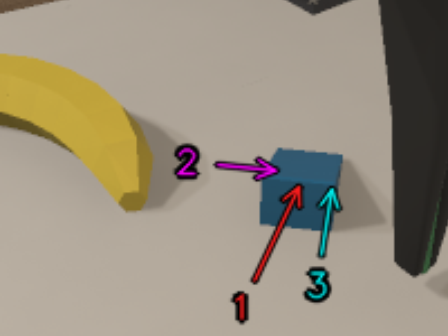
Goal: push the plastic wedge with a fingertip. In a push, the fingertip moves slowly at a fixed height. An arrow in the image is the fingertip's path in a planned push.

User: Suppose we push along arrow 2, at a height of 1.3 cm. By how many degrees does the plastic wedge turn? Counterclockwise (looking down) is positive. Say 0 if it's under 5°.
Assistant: 0
